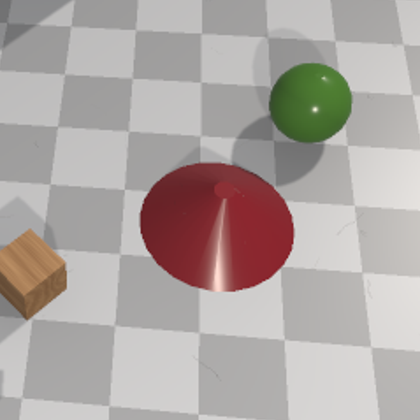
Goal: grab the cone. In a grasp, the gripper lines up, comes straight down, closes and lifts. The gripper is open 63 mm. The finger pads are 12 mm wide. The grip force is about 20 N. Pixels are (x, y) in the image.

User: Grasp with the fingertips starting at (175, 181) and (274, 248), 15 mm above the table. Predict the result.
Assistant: It slips out of the fingers as they lift.
